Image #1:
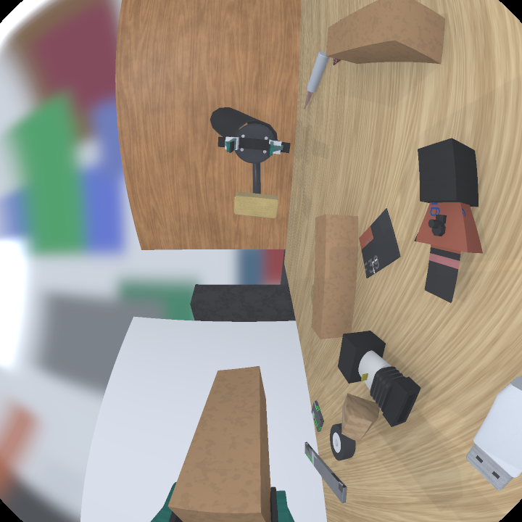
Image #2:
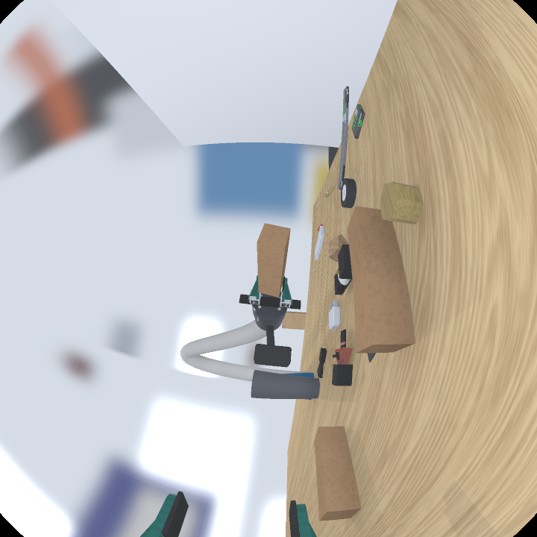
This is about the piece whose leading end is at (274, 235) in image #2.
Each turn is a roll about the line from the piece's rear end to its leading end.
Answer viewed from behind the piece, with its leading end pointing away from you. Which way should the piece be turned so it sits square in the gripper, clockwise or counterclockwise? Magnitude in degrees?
9 deg clockwise
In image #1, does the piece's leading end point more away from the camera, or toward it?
away
